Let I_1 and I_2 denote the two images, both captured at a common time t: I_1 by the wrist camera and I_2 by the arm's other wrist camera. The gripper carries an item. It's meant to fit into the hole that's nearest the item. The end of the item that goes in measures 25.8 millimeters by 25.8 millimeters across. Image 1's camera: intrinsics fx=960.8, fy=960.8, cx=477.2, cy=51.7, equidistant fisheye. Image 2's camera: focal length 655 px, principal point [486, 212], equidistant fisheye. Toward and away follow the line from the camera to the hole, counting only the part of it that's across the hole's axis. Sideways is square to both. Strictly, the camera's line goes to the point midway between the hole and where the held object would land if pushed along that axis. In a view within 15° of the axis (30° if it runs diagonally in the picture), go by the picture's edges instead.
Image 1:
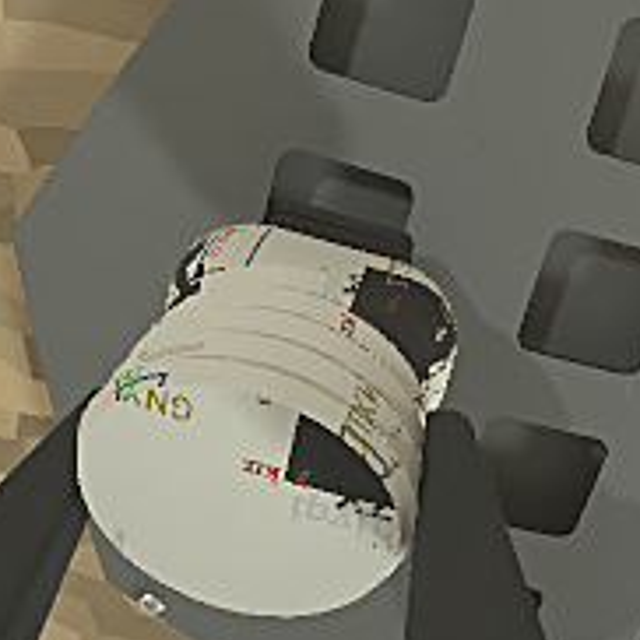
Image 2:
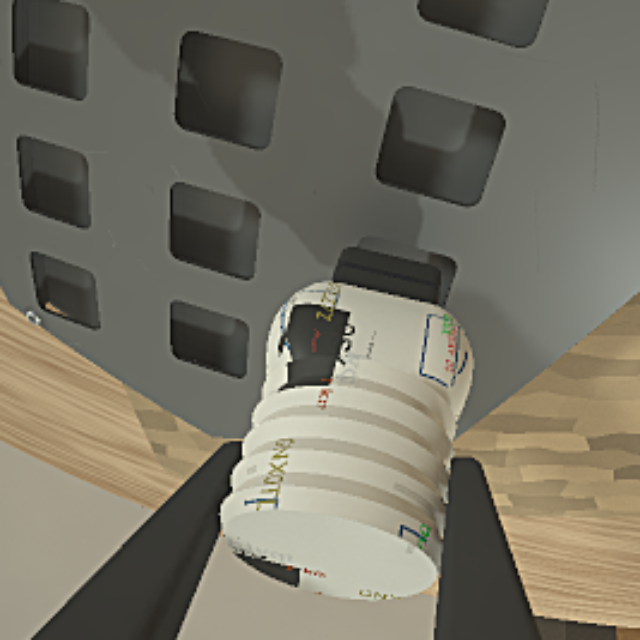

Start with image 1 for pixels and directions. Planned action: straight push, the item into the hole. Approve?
Not yet. Shift the item 3.9 mm to the left and 4.7 mm nearer to the camera. Then slide it straight in.
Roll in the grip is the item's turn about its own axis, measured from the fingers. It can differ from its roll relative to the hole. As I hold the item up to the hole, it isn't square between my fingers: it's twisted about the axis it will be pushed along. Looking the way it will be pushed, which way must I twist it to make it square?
Counterclockwise
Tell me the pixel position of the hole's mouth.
[332, 229]
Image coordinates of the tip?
[334, 277]
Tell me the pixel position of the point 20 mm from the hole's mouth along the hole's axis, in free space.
[316, 264]
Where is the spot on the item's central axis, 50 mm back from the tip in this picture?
[279, 403]
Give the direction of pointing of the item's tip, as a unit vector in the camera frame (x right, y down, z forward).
[0.01, -0.13, 0.99]
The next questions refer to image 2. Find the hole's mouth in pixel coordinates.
[399, 285]
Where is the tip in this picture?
[384, 293]
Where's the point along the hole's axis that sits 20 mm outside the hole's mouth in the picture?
[388, 333]
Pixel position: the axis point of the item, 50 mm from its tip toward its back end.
[351, 445]
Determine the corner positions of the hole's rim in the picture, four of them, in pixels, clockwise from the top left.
[360, 232], [460, 259], [435, 332], [344, 308]
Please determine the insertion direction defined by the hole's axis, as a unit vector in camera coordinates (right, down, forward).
[0.04, -0.51, 0.86]
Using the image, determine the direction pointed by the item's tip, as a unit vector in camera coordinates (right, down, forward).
[0.02, -0.52, 0.85]
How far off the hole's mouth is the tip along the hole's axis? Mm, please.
11.0 mm
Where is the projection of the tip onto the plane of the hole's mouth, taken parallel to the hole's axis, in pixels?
[391, 268]
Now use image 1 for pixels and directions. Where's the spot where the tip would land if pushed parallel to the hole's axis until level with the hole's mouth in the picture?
[342, 257]
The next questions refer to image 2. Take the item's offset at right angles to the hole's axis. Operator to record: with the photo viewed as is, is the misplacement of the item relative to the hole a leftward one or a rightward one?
Leftward
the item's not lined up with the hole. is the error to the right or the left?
to the left
